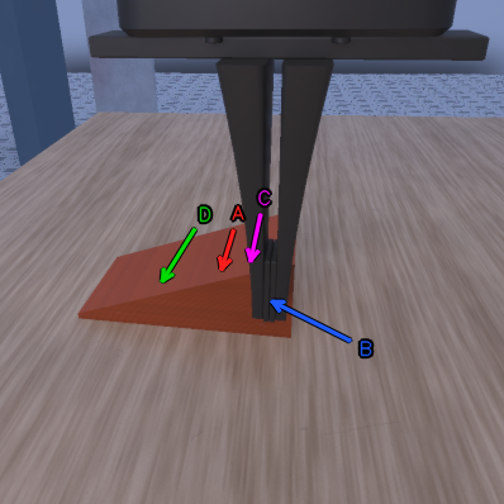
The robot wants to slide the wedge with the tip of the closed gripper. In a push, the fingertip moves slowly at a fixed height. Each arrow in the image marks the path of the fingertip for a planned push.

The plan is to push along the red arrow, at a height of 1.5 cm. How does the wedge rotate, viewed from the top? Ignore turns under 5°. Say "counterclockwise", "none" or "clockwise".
none

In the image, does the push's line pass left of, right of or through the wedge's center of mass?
Through it

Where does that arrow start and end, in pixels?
From (233, 230) to (221, 268)
